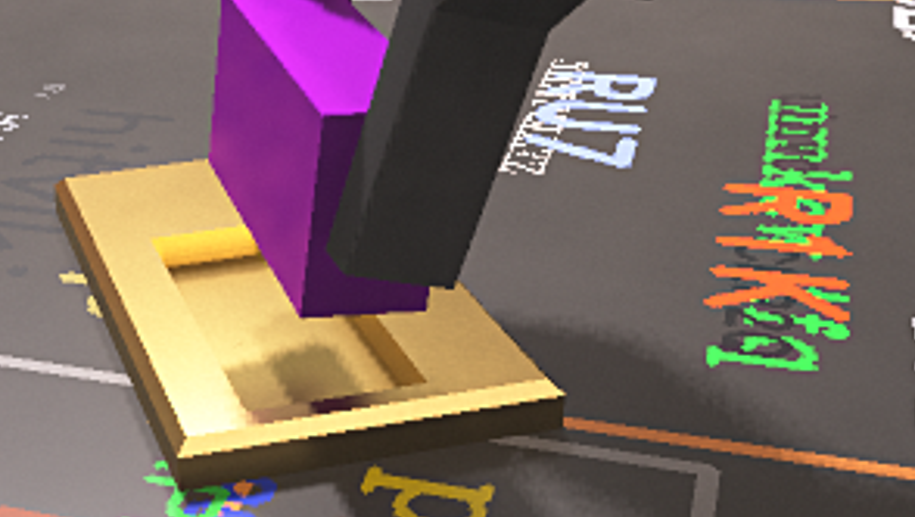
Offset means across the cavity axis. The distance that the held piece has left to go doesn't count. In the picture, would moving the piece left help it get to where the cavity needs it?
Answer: Yes

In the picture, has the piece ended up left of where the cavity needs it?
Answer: No

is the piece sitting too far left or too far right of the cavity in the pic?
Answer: too far right

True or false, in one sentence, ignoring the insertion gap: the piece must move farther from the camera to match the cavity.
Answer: True, it must move farther from the camera.

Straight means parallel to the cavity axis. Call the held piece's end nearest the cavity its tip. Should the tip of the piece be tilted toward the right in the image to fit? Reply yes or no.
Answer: yes

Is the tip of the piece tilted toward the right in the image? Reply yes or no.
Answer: no
